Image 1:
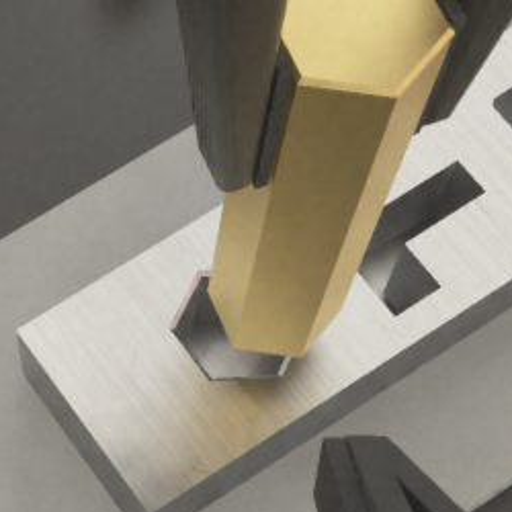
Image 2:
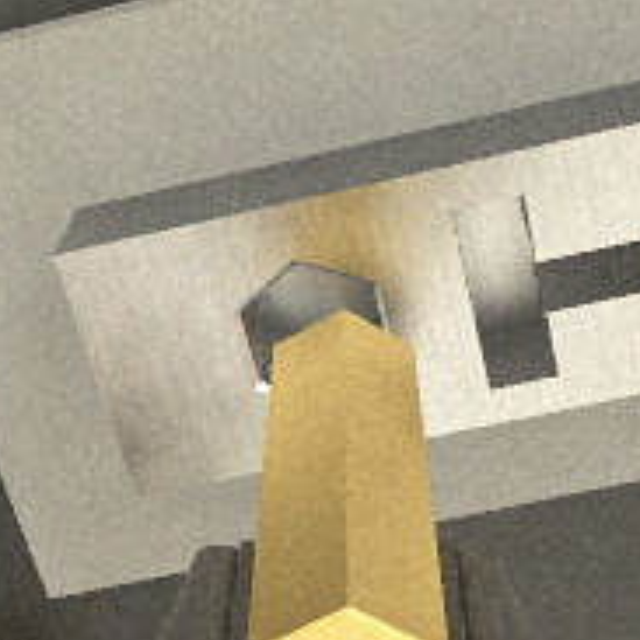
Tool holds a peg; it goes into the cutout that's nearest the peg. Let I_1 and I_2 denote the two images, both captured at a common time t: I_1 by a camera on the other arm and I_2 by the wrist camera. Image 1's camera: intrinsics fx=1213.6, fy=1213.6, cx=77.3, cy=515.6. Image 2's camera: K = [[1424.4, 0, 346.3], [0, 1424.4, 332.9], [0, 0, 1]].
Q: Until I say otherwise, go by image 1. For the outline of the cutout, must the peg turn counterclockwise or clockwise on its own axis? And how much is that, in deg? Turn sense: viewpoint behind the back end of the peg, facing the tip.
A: 13° counterclockwise
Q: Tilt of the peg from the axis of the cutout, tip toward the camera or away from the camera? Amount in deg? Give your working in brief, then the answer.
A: Tip at (273, 302)
50 mm back along its center line: (319, 146)
If it were straight, that would be at (316, 146)
The difference has a component of 1.0 px away from the camera
At about 5.73 px/mm, that's 1.0 / 5.73 = 0.2 mm
Its back end leans asin(0.2 / 50) = 0° that way
Final answer: 0°
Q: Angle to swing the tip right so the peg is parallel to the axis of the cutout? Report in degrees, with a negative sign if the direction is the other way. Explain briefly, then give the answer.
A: Tip at (273, 302)
50 mm back along its center line: (319, 146)
If it were straight, that would be at (316, 146)
The difference has a component of 2.1 px right
At about 6.7 px/mm, that's 2.1 / 6.7 = 0.3 mm
Its back end leans asin(0.3 / 50) = 0° that way
Final answer: 0
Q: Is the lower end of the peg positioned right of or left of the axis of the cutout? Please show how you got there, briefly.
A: Tip at (273, 302), cutout at (239, 322)
Gap along the axis ≈ 10.2 mm
Pushed straight in, it lands at (266, 326)
Its miss has a component of 27.7 px right
Scale that way ≈ 5.08 px/mm
Offset = 27.7 / 5.08 = 5.5 mm
Final answer: right
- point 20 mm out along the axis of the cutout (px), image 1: (250, 273)
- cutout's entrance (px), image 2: (315, 336)
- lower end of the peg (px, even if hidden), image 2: (343, 380)
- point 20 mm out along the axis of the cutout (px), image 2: (312, 392)
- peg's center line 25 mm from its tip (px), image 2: (344, 459)
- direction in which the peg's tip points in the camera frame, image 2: [-0.01, -0.42, 0.91]
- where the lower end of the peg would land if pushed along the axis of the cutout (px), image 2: (344, 352)
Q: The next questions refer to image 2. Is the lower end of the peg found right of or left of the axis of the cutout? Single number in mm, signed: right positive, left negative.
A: 4.8
